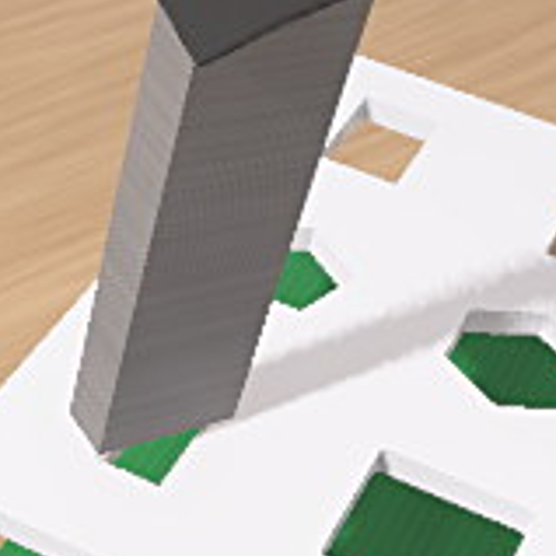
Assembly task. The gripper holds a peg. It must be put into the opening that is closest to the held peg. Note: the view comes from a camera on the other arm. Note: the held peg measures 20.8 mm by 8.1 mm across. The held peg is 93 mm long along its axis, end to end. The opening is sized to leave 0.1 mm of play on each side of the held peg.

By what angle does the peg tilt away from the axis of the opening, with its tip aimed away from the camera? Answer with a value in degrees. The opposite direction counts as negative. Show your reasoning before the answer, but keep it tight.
If it were straight, the peg would be seen about 45° from end-on
It's seen about 47° from end-on
Its tail end leans 47 - 45 = 2° away from the camera, so its tip points toward the camera
Final answer: -2

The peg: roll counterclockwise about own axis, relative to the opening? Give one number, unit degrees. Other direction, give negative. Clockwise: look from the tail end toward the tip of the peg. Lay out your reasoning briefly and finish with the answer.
Across its tip, its midline runs from [83, 433] to [218, 397]
Matched to the opening, that would run from [115, 461] to [187, 372]
So it's rolled about 33° clockwise
Final answer: -33

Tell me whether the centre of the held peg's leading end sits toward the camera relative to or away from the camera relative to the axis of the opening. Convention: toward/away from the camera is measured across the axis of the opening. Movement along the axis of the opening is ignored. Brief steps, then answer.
Tip at [152, 415], opening at [169, 419]
Gap along the axis ≈ 2.8 mm
Pushed straight in, it lands at [150, 430]
Its miss has a component of 12.6 px toward the camera
Scale that way ≈ 5.35 px/mm
Offset = 12.6 / 5.35 = 2.4 mm
Final answer: toward

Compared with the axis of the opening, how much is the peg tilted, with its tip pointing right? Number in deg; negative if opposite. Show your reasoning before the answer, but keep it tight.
Tip at [152, 415]
50 mm back along its center line: [244, 83]
If it were straight, that would be at [193, 79]
The difference has a component of 50.9 px right
At about 9.48 px/mm, that's 50.9 / 9.48 = 5.4 mm
Its tail end leans asin(5.4 / 50) = 6° that way, so its tip points left
Final answer: -6

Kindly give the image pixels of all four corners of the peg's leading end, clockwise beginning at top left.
[68, 412], [203, 377], [233, 417], [98, 455]

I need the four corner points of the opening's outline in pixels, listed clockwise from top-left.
[177, 362], [230, 385], [160, 481], [104, 456]

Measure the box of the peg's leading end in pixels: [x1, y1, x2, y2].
[68, 377, 233, 455]

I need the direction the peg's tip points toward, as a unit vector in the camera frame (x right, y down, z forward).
[-0.20, 0.64, 0.74]
